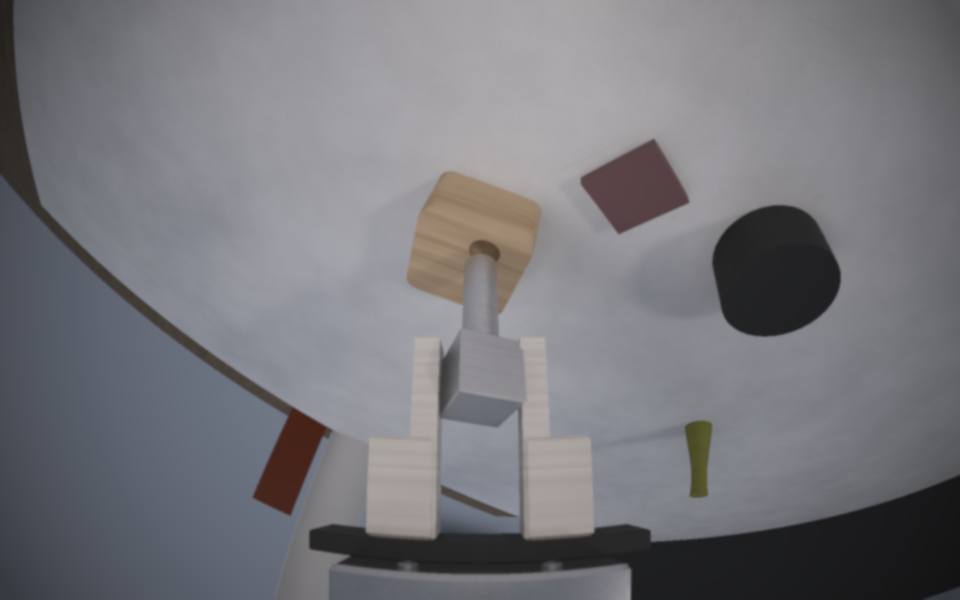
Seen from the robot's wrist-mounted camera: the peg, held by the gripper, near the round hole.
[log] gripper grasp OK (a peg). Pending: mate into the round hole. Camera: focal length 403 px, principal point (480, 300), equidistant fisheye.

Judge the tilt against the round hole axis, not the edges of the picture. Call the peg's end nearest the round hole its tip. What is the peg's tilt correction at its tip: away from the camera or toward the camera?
The tip needs 4.5° toward the camera.

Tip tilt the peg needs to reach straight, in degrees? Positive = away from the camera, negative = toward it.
-4.5°
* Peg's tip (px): (480, 265)
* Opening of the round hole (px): (484, 252)
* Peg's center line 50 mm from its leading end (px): (480, 390)
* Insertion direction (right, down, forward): [0.23, -0.75, 0.62]
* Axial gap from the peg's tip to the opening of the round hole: 5.5 mm
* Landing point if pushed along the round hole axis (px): (483, 255)
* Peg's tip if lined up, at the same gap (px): (480, 262)
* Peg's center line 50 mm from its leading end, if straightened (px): (440, 388)
